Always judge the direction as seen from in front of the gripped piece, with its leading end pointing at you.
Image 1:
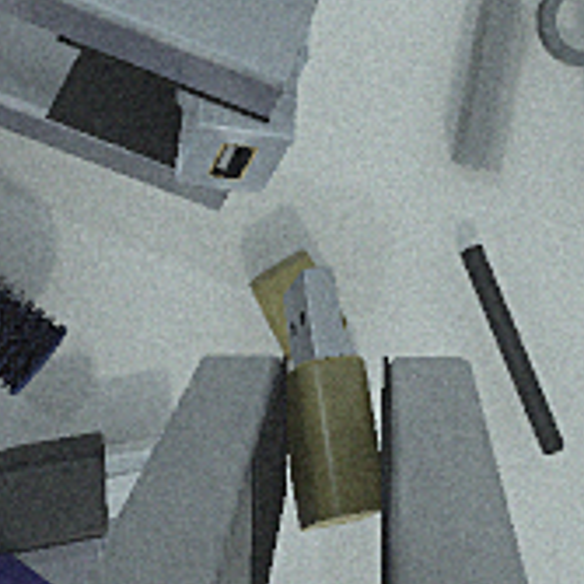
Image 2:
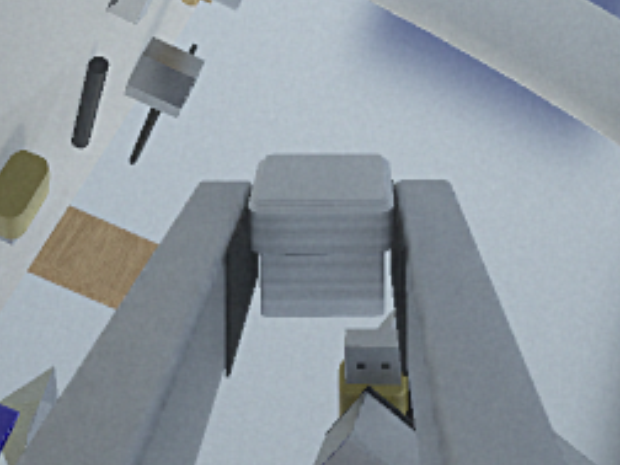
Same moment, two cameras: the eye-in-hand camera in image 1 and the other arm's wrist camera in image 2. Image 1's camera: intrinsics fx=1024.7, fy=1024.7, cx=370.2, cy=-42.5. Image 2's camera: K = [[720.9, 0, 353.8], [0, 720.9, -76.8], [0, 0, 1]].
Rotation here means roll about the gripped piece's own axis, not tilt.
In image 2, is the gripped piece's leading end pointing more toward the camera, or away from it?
Toward

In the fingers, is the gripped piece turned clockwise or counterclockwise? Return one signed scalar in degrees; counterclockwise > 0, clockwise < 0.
+17

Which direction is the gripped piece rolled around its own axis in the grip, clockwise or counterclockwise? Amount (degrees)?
Counterclockwise, 17°
